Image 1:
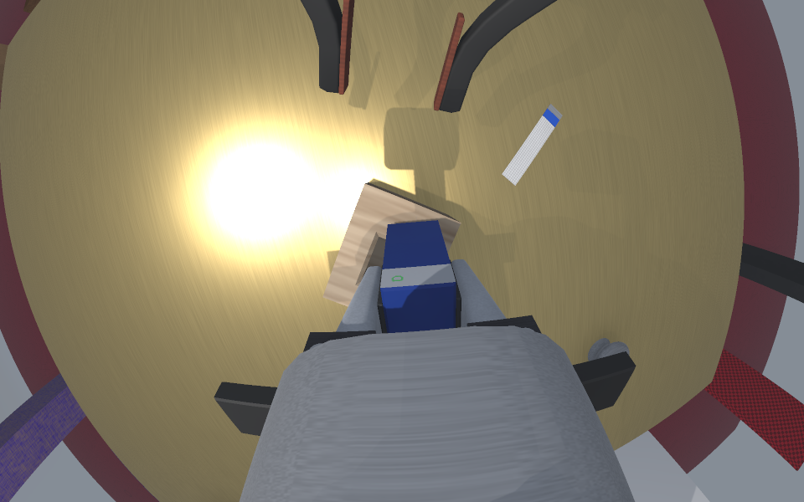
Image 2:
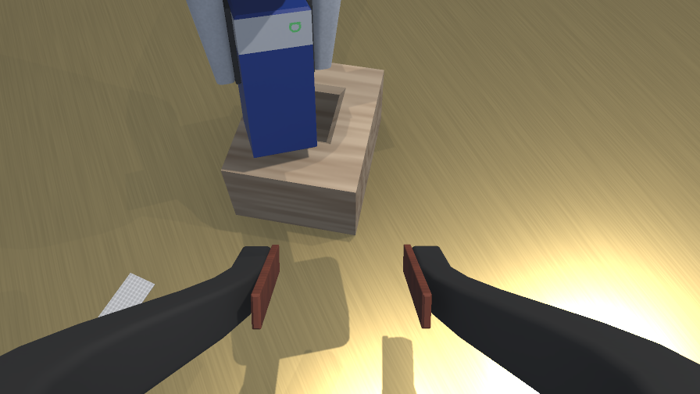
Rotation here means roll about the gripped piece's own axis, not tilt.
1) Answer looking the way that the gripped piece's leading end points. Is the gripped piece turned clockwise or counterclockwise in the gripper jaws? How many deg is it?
0 deg
